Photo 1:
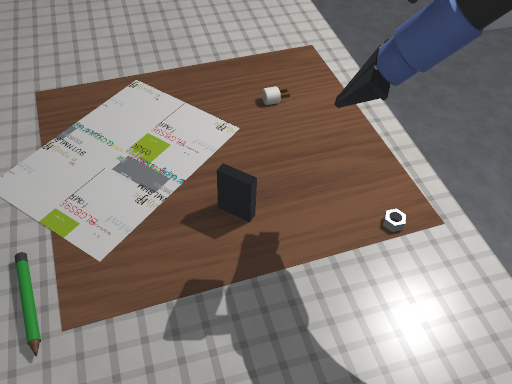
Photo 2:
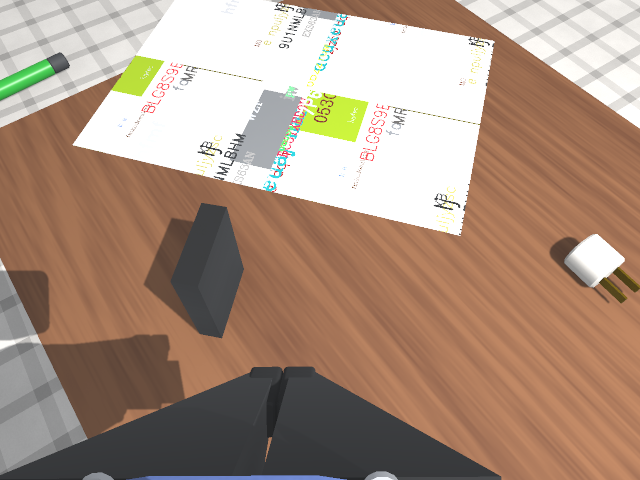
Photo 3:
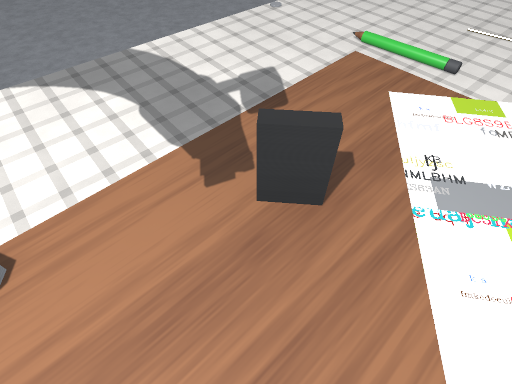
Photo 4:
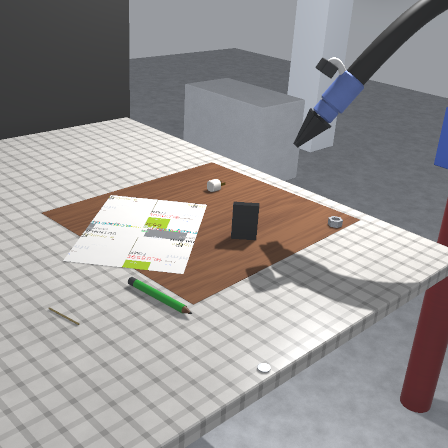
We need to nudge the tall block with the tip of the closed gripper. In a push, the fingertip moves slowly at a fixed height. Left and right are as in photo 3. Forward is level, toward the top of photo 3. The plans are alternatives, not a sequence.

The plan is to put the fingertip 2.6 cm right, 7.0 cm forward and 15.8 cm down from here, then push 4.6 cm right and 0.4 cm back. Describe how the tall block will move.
It slides along with almost no turn.

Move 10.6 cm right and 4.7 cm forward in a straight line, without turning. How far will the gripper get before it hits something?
All the way
